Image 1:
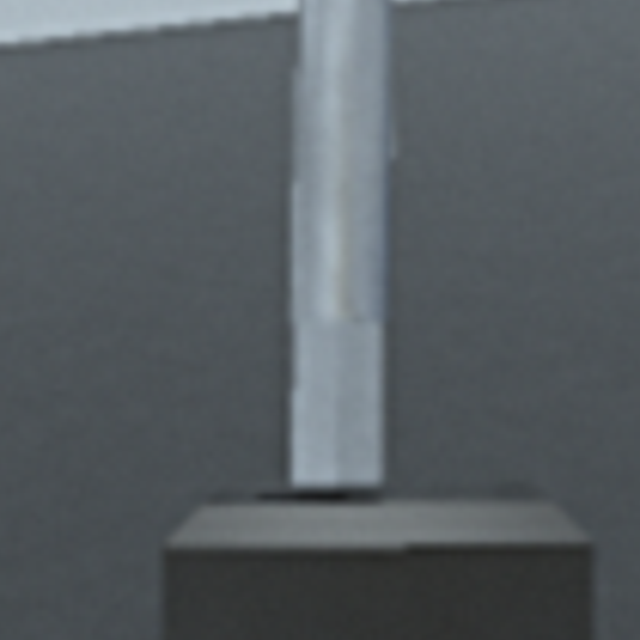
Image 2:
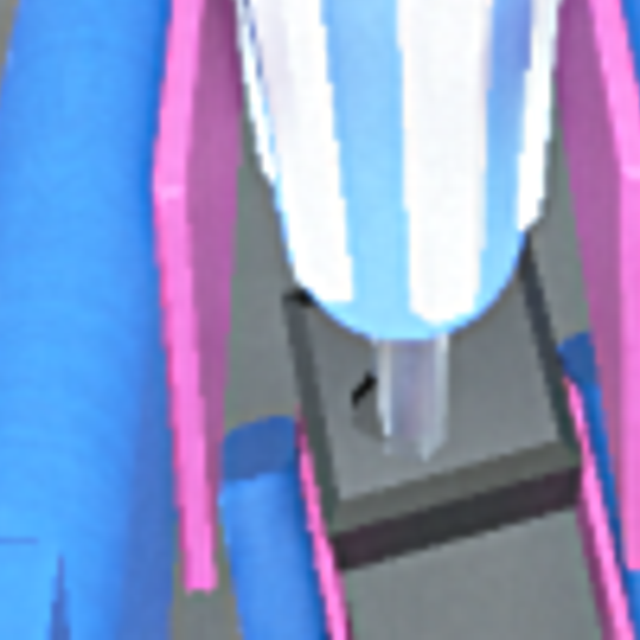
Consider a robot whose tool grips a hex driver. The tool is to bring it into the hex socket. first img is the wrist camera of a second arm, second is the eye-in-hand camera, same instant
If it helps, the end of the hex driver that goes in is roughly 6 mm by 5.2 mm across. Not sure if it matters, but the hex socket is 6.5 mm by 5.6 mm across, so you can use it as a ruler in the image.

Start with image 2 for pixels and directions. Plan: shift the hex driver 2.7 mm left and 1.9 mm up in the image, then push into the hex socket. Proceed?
Not yet. Swing the hex driver's rear end 3 degrees down in the image, pivoting on its leading end. Then make that move, and push it straight in.
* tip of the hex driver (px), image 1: [335, 490]
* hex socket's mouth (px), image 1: [300, 496]
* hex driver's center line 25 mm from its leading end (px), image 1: [344, 83]
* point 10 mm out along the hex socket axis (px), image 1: [299, 332]
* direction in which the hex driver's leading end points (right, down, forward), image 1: [-0.02, 0.98, -0.20]
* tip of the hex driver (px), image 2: [413, 427]
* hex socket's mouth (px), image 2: [384, 404]
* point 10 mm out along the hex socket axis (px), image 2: [379, 383]
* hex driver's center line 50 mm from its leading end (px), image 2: [406, 262]
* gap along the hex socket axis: 0.5 mm
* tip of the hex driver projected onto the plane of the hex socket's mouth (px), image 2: [413, 428]
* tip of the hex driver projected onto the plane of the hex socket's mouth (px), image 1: [336, 499]
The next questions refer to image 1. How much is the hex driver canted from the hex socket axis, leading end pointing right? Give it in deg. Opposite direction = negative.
-2
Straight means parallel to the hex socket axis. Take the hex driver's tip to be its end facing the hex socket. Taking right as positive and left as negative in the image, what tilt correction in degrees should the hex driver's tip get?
2°
